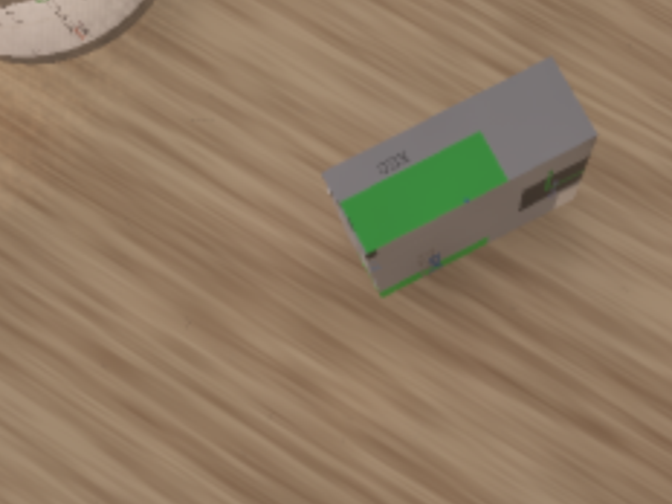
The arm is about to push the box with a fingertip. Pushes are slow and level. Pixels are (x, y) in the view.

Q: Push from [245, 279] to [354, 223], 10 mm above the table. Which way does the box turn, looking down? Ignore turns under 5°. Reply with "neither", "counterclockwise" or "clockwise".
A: neither
